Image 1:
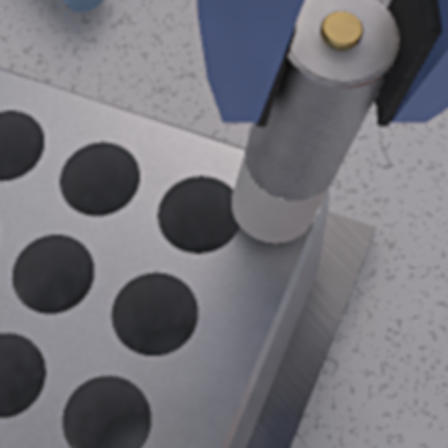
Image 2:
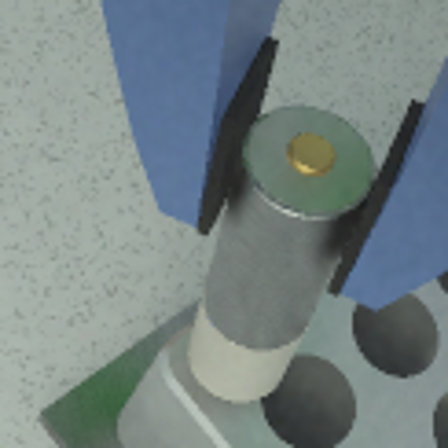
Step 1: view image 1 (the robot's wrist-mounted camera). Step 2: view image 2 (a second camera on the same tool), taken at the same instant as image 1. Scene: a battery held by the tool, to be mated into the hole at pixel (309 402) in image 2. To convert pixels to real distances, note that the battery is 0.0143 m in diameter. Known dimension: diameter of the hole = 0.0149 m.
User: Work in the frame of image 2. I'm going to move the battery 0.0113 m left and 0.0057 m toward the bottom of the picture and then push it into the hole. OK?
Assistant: No. That move goes the wrong way. Tilt the battery's tail end 7° right and 4° toward the bottom of the picture, pivoting on its tip. Shift the battery 0.0113 m right and 0.0057 m toward the bottom of the picture. Then guide it straight in.
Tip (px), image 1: (273, 204)
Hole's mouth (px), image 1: (199, 214)
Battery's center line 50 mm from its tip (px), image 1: (340, 33)
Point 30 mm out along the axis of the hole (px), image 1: (185, 132)
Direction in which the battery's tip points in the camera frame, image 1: [0.00, 0.34, 0.94]
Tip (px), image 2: (237, 356)
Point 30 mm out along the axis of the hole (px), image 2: (393, 328)
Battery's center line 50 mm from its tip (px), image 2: (309, 158)
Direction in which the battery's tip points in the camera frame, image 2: [0.00, 0.34, 0.94]
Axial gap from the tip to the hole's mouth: 0.0020 m
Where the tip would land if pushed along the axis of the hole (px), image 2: (233, 361)
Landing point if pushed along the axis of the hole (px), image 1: (273, 209)
